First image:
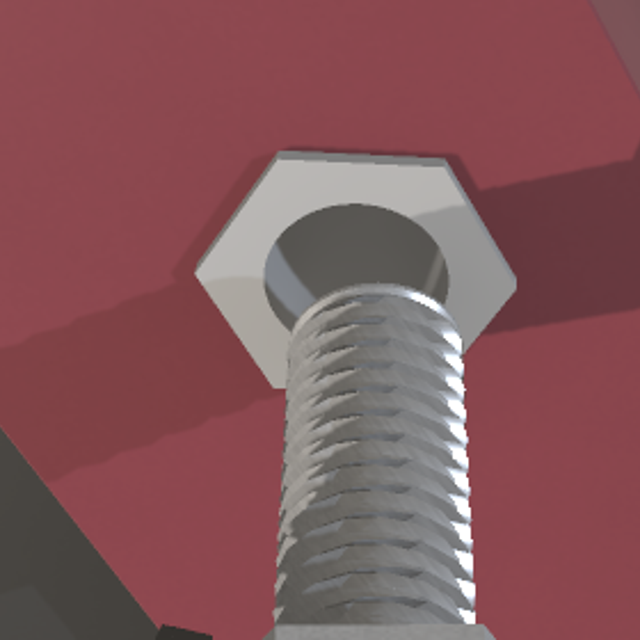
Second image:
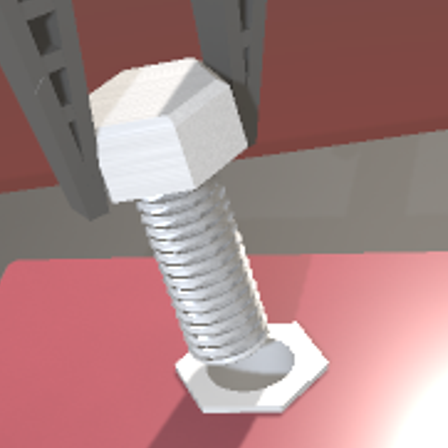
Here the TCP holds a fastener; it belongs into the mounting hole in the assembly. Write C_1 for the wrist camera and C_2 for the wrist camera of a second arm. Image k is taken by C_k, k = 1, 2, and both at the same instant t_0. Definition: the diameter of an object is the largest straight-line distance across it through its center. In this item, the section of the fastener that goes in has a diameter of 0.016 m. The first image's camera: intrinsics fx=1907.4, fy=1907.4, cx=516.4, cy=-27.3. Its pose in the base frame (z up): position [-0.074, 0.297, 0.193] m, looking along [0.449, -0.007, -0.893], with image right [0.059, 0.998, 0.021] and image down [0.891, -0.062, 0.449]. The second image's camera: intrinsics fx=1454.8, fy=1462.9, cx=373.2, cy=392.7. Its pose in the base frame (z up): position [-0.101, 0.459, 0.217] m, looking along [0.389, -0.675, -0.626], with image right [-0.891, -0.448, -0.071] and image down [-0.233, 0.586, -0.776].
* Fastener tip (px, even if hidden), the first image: (375, 341)
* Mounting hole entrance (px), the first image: (356, 281)
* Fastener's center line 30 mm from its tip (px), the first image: (374, 628)
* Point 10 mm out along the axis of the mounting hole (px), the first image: (350, 349)
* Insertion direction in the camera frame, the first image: [-0.02, -0.45, 0.89]
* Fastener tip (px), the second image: (230, 341)
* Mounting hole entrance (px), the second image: (250, 363)
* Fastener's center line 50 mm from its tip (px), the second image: (147, 100)
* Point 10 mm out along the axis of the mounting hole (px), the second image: (244, 320)
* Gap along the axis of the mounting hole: 5.7 mm
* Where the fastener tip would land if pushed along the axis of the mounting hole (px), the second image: (234, 365)
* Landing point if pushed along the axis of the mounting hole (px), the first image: (378, 303)

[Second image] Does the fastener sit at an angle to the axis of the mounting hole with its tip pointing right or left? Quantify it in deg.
Right, 8.1°

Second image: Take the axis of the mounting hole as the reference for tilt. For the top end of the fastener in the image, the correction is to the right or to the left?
right

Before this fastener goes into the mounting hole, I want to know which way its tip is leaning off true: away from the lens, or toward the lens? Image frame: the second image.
Toward the lens

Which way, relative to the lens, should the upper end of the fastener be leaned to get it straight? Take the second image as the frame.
Toward the lens

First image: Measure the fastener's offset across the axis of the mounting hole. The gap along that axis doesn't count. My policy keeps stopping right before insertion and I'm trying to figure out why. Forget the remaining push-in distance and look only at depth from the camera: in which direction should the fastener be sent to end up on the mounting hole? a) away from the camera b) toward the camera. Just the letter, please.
b

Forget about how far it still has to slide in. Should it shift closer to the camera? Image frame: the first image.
Yes
